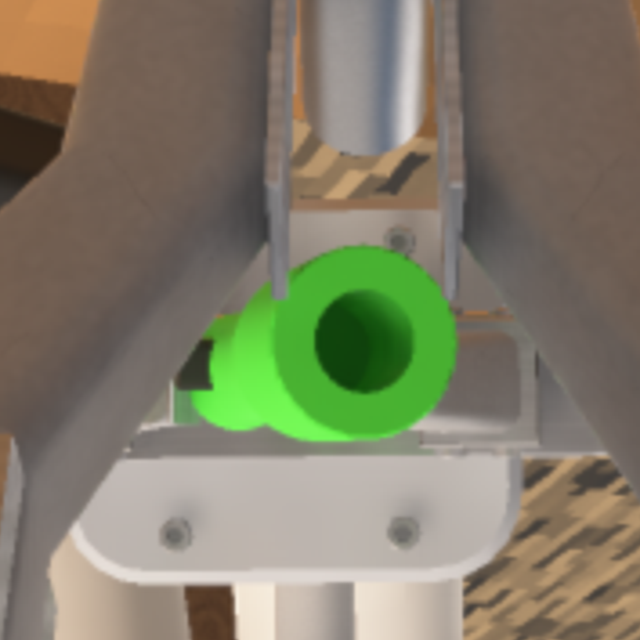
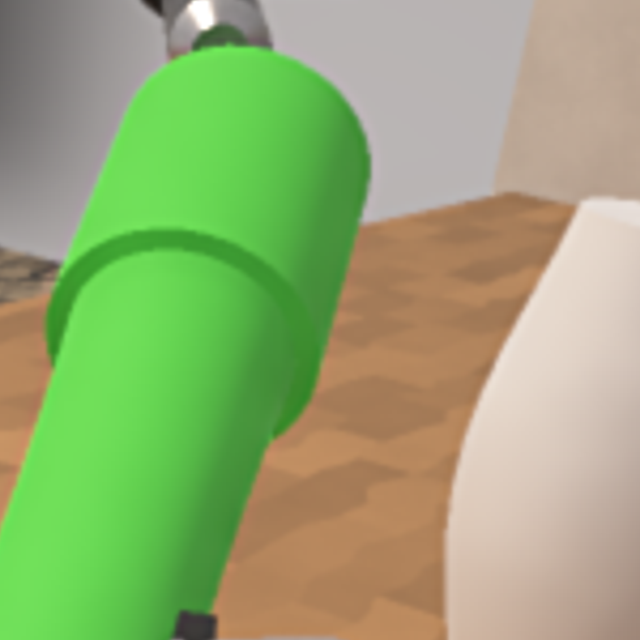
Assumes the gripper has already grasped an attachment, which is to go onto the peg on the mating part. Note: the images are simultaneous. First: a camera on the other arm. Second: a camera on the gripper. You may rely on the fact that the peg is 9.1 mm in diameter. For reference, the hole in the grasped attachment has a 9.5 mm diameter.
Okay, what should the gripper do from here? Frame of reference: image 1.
Swing the attachment's rear end 12° to the right and 20° nearer to the camera, pivoting on its leading end. Then slide it straight on.
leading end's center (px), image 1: (364, 341)
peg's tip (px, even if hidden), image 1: (364, 114)
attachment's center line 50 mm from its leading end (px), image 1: (272, 363)
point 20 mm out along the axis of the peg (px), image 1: (364, 232)
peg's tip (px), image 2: (220, 53)
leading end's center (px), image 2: (244, 160)
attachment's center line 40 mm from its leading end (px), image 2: (121, 524)
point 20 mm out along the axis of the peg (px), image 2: (230, 98)
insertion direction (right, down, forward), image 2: [0.02, -0.45, 0.89]
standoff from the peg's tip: 43 mm
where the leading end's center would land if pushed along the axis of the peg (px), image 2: (220, 53)
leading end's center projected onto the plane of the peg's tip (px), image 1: (364, 114)
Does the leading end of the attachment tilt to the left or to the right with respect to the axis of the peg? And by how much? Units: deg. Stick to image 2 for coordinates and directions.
right, 12°
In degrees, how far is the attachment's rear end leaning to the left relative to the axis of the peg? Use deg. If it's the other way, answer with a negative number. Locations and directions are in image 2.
12
